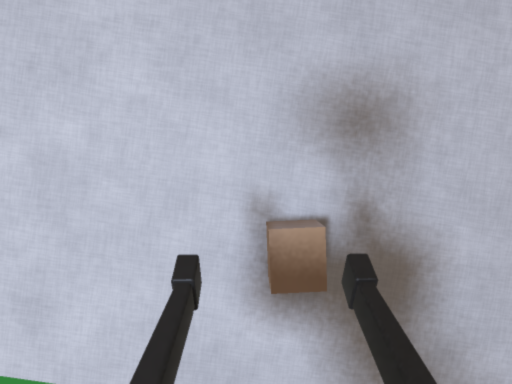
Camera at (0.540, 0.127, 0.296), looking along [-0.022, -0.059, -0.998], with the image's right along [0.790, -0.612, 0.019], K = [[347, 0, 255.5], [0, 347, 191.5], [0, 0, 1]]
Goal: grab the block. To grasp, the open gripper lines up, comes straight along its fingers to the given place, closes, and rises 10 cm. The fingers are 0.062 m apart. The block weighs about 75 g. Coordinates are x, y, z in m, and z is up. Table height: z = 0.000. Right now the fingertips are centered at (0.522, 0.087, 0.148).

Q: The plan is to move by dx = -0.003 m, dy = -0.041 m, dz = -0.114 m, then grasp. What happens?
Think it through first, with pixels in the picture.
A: Open fingertips: (251, 271) and (332, 270)
Their height above the table: 0.034 m
Way in: clear.
The fingers overlap it by 0.011 m from their tips.
Width at the pads: 0.042 m
Once gripped, the pads press on it head-on.
Weight: about 75 g
Center of mass: (294, 254)
The pads can hold that.
Answer: It's held firmly, and lifts cleanly.
